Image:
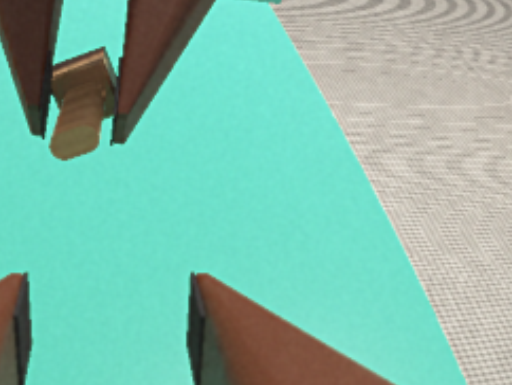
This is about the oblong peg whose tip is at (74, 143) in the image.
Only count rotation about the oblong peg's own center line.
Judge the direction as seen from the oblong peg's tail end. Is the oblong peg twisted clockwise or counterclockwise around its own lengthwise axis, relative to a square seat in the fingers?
clockwise
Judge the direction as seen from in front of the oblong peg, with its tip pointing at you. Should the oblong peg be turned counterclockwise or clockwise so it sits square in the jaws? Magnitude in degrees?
26° clockwise
